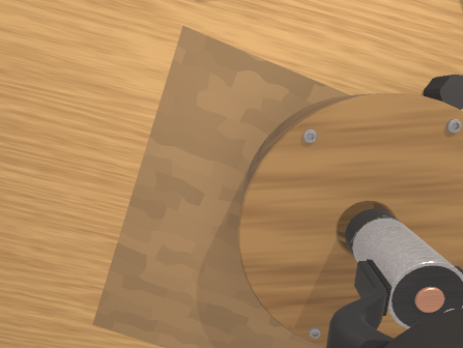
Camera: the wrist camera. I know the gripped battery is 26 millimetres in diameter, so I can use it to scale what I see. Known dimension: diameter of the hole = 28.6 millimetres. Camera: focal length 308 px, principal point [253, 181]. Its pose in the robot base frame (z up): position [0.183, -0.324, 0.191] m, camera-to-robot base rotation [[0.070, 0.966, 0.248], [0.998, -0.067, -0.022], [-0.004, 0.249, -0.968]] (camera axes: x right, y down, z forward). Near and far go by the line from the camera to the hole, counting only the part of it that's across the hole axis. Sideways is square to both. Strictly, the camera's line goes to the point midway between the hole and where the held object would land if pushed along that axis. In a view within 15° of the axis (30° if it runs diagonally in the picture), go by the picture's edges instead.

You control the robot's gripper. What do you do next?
It's lined up and straight, so slide it straight in.

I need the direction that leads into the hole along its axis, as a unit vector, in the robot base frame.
[0.00, 0.00, -1.00]

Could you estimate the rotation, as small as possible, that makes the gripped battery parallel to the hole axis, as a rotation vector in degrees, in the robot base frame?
[0, 0, 0]

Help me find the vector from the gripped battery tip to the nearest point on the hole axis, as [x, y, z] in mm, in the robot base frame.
[-0.2, -1.1, 0.0]
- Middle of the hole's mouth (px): [366, 229]
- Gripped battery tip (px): [372, 234]
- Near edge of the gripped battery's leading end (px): [355, 215]
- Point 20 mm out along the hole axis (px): [382, 248]
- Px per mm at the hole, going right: 2.1
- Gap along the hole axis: 4.5 mm
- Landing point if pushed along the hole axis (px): [368, 230]
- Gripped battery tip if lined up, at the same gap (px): [369, 233]
